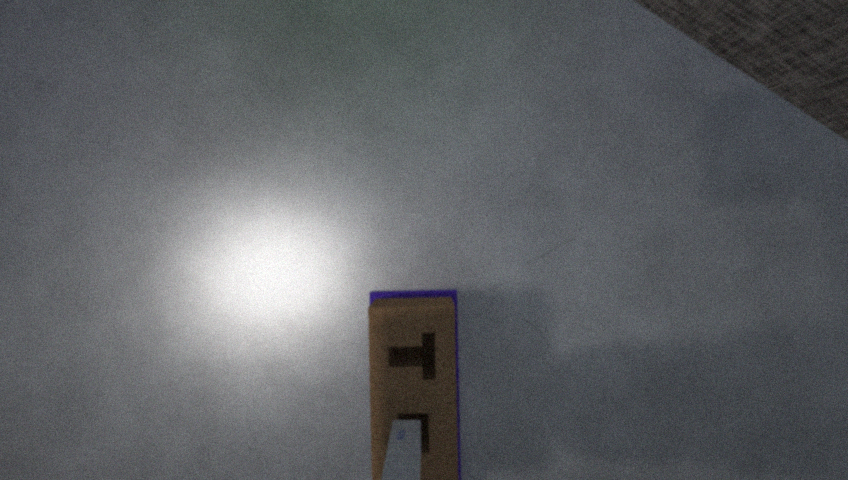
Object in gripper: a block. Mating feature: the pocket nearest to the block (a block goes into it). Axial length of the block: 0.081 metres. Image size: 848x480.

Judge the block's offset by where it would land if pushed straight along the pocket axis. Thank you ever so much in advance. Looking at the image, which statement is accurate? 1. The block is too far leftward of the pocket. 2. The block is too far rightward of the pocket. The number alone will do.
1

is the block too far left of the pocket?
yes
